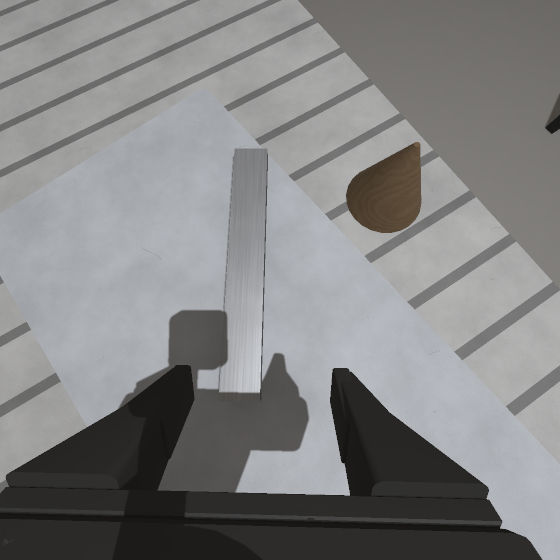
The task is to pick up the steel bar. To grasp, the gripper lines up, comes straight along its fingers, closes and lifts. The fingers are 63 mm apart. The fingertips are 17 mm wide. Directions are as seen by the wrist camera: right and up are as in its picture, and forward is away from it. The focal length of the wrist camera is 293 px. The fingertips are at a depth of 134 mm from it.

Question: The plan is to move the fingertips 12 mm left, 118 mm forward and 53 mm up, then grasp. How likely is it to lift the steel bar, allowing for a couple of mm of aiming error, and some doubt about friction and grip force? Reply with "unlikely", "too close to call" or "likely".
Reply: too close to call
